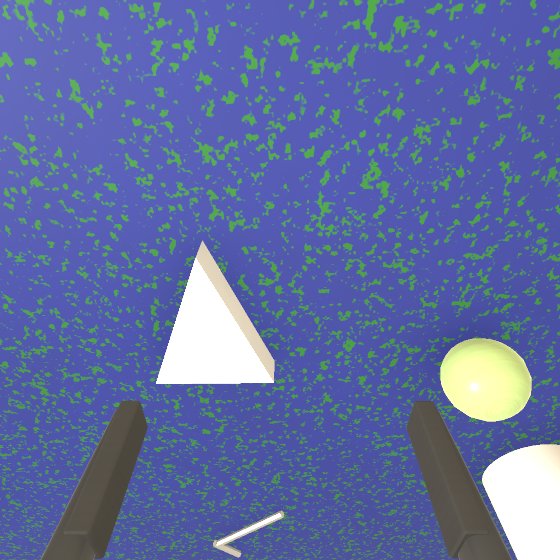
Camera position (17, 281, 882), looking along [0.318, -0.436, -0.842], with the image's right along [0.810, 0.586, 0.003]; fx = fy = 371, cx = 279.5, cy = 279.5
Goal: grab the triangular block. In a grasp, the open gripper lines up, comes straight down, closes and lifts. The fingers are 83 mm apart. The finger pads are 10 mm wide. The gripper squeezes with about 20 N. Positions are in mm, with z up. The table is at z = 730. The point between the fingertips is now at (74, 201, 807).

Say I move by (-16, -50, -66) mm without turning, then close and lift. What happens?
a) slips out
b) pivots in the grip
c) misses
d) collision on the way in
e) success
e

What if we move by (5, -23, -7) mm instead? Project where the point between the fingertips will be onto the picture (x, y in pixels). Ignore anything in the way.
(251, 435)

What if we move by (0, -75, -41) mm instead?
(188, 424)
